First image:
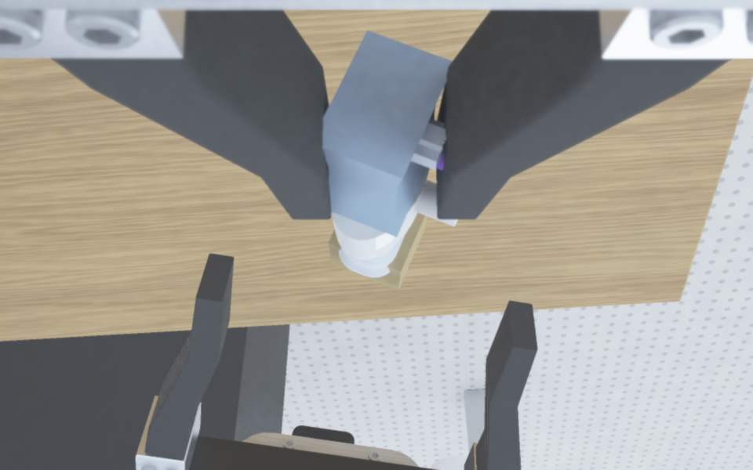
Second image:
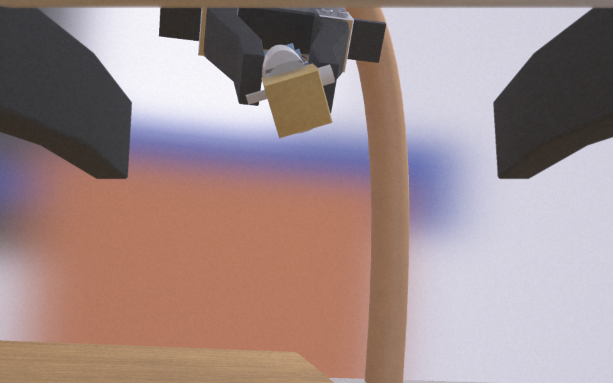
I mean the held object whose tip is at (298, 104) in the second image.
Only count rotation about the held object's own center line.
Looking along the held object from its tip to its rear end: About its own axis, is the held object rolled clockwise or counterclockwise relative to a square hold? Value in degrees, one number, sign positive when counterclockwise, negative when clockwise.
23
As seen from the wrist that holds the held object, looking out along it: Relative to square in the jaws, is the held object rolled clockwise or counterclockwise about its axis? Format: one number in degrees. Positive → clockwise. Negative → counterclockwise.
23
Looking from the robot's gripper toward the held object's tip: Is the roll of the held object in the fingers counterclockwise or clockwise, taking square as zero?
Clockwise
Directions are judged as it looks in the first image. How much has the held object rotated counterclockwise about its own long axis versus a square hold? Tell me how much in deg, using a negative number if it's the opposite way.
-23
